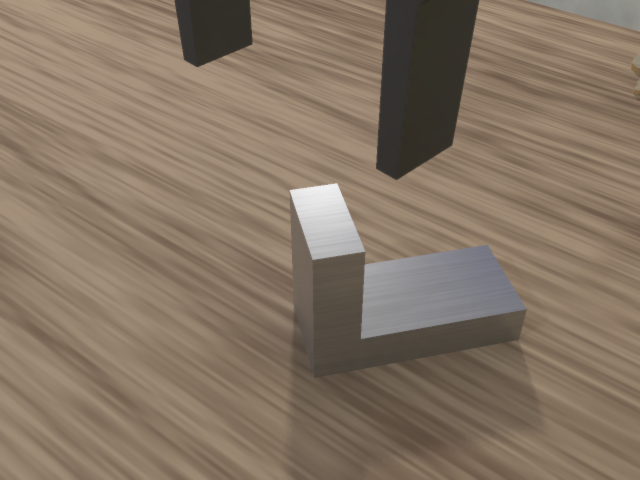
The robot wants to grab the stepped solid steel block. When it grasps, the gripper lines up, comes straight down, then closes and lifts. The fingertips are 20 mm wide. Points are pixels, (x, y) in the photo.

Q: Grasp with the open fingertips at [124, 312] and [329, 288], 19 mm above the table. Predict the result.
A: A finger hits the stepped solid steel block on the way in.
